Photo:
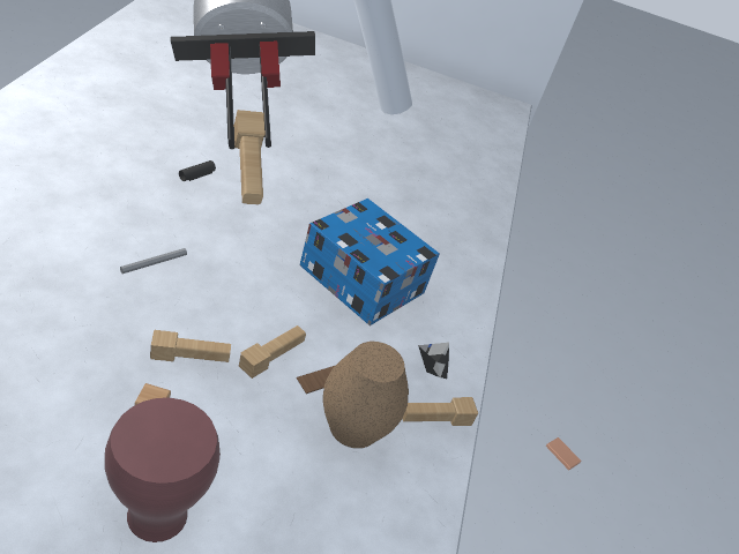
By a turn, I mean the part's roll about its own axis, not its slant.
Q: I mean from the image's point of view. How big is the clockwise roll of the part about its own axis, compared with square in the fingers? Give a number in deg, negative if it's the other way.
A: 13.6
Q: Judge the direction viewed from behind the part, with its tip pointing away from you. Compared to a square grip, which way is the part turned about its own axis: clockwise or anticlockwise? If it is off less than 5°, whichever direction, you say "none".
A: anticlockwise
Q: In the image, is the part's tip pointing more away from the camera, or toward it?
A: toward
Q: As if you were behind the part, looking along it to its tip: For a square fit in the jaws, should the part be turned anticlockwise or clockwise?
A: clockwise
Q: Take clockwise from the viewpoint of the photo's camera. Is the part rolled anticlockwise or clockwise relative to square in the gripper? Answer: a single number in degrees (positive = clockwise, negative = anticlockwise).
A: 13.6
